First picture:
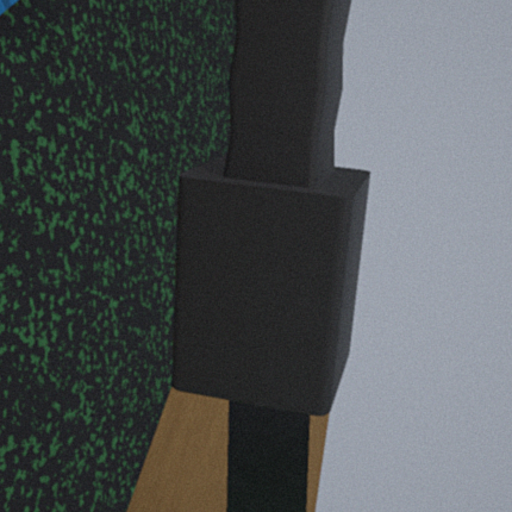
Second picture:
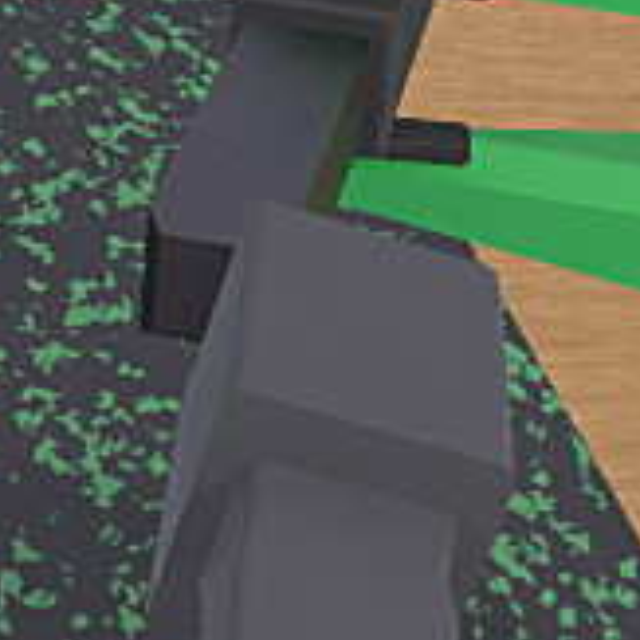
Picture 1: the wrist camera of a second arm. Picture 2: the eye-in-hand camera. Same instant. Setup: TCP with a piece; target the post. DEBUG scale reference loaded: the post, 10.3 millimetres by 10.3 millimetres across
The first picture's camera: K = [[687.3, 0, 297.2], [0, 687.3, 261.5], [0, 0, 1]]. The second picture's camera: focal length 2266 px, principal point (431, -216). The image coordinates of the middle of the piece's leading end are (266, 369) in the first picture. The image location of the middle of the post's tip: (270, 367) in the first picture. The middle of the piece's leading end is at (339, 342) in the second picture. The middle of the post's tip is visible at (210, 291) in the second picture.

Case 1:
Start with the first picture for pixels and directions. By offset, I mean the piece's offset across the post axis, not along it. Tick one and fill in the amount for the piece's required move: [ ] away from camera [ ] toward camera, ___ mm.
Away from camera, 9.7 mm
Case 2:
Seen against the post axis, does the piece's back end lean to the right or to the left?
right
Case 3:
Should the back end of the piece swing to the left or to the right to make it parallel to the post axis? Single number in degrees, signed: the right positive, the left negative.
-2.7
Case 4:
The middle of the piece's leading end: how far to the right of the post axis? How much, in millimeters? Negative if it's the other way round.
-0.5
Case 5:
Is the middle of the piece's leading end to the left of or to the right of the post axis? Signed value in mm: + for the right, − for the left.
-0.5
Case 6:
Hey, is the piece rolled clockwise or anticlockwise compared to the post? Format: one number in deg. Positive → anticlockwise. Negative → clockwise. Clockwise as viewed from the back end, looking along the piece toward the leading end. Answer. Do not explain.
-12.5
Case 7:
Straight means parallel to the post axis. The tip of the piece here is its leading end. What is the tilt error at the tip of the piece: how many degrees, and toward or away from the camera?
8.7° away from the camera
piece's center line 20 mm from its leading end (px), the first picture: (279, 203)
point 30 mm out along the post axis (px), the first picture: (277, 137)
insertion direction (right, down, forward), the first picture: [-0.03, 0.99, 0.15]
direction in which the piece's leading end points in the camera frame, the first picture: [-0.09, 0.95, 0.29]
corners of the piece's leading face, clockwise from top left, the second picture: (254, 193), (505, 269), (420, 485), (176, 414)
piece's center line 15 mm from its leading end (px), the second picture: (332, 470)
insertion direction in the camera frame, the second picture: [0.14, -0.32, 0.94]
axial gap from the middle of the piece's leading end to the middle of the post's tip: 2.7 mm
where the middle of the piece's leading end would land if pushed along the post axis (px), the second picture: (346, 320)
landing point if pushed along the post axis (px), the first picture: (266, 391)
